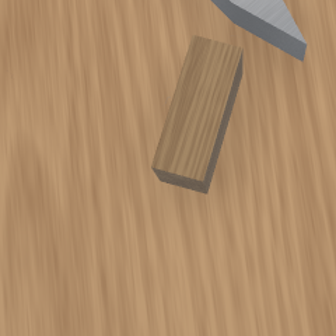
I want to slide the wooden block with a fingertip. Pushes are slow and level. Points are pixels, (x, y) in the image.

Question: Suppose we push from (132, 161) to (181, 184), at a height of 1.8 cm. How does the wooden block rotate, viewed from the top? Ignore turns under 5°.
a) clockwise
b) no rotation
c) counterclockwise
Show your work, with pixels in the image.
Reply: In the image, it goes mostly right.
The center of mass is at (200, 116).
The push's line passes below the center of mass.
Pushing right, below the center of mass, turns it counterclockwise.
Answer: c
